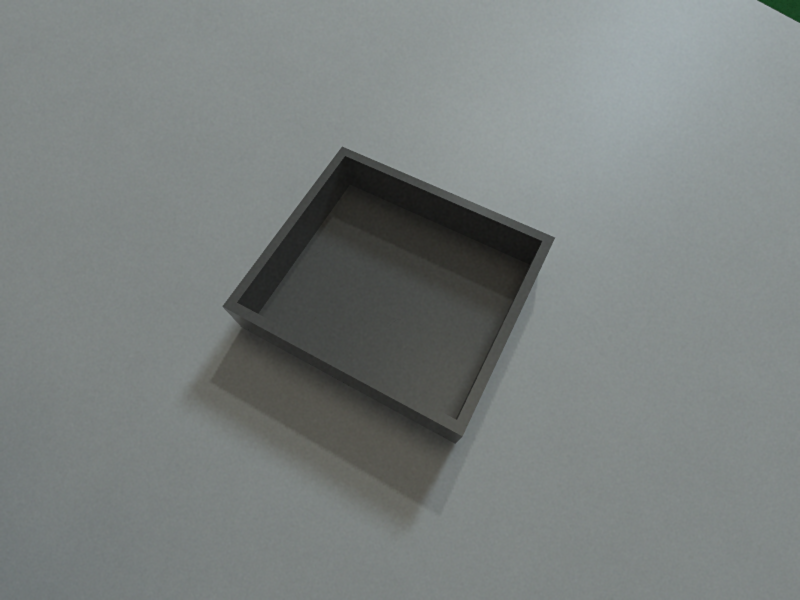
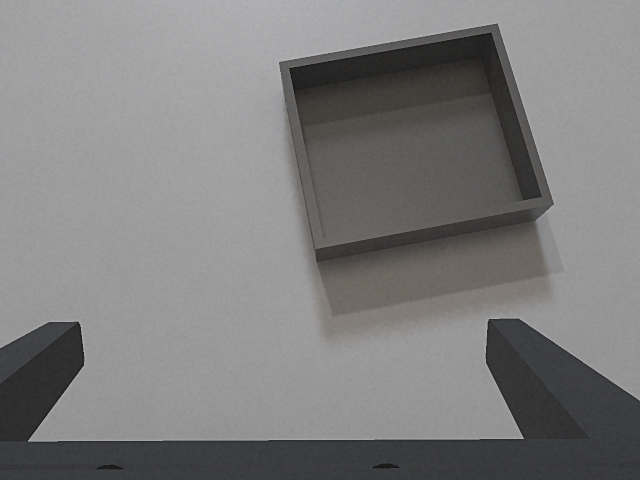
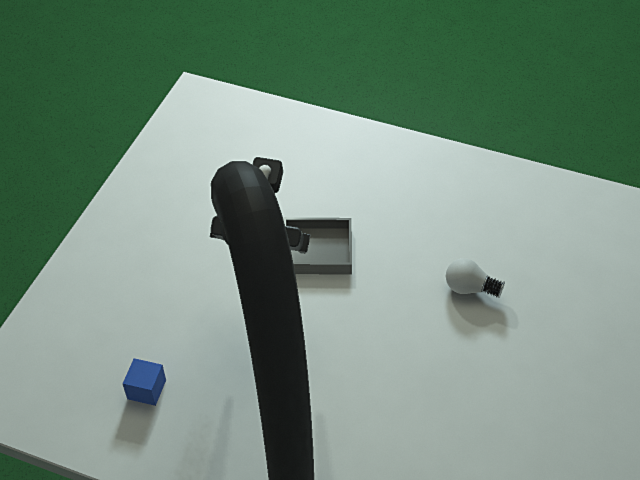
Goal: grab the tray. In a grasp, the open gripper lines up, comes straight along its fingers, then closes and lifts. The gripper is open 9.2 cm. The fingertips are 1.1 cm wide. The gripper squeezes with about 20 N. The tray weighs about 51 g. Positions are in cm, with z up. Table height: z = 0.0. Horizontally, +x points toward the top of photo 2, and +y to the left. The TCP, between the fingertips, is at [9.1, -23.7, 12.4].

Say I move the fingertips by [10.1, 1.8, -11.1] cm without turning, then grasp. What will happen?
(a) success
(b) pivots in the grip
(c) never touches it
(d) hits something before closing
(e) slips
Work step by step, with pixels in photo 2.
Open fingertips: [163, 141] and [367, 139]
Their height above the table: 1.3 cm
Way in: clear.
The fingers overlap it by 1.4 cm from their tips.
Width at the pads: 0.5 cm
Once gripped, the pads press on it head-on.
Weight: about 51 g
Center of mass: [406, 145]
The pads can hold that.
Answer: a
